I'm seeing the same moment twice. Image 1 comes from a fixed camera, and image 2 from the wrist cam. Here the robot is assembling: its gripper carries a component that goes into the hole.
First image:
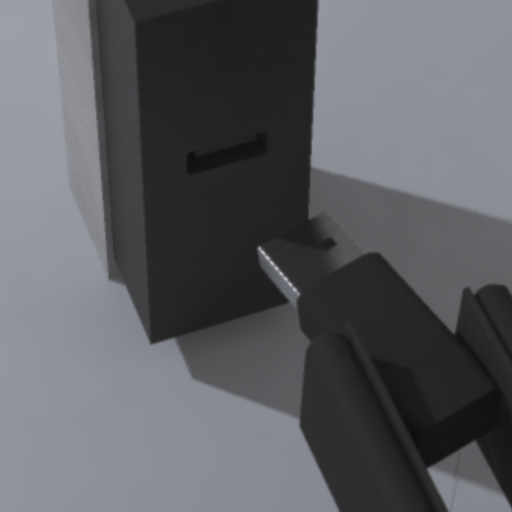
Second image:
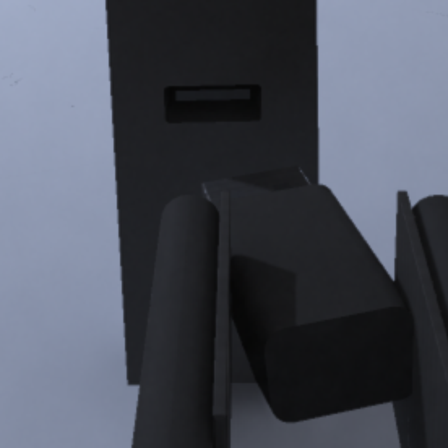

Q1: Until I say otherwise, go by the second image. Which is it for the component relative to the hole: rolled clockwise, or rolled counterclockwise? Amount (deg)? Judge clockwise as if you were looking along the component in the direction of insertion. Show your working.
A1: Across its tip, its midline runs from [203, 199] to [300, 182]
Matched to the hole, that would run from [202, 195] to [300, 185]
So it's rolled about 5° counterclockwise
So: 5° counterclockwise
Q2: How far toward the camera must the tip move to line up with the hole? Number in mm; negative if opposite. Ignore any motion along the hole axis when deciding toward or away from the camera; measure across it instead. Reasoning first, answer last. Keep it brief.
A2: The second image: tip at [252, 190], hole at [213, 103]
The first image: tip at [293, 237], hole at [227, 153]
Let g be the gap along the axis, d the offset away from the second image's camera, and s the offset to the right in the second image
s ≈ 5.1 mm
In the second image it looks 10.1 mm out along the axis: 0.39 g + 0.92 d - 0.04 s = 10.1
In the first image it looks 15.3 mm out along the axis: 0.79 g + 0.58 d + 0.2 s = 15.3
Solving: g = 14.3 mm, d = 5.1 mm
So: 5.1
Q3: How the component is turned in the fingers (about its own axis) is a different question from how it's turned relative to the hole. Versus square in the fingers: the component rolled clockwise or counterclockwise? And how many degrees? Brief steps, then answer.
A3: Across its tip, its midline runs from [203, 199] to [300, 182]
Square in the fingers, that would run from [202, 194] to [300, 187]
So it's rolled about 7° counterclockwise
So: 7° counterclockwise
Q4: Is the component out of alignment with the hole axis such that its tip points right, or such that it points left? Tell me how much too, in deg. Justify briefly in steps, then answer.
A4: Tip at [252, 190]
30 mm back along its center line: [311, 304]
If it were straight, that would be at [254, 334]
The difference has a component of 56.6 px right
At about 10.35 px/mm, that's 56.6 / 10.35 = 5.5 mm
Its rear end leans asin(5.5 / 30) = 11° that way, so its tip points left
So: 11° left
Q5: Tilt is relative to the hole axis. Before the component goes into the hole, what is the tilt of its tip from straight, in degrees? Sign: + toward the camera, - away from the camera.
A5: -6°
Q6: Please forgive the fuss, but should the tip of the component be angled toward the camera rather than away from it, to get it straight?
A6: Yes
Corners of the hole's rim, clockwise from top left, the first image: [186, 153], [267, 130], [267, 153], [187, 176]
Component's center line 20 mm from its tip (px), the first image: [370, 325]
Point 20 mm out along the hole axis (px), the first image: [276, 253]
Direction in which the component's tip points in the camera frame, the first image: [-0.53, -0.58, 0.62]
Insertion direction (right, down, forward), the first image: [-0.36, -0.71, 0.61]
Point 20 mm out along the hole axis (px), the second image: [209, 172]
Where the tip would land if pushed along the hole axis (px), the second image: [251, 140]
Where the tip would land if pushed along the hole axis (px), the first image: [257, 167]
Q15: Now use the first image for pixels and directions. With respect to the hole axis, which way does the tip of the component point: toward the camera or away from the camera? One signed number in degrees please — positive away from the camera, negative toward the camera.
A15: 2
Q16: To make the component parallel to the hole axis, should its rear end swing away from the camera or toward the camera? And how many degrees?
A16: 2° away
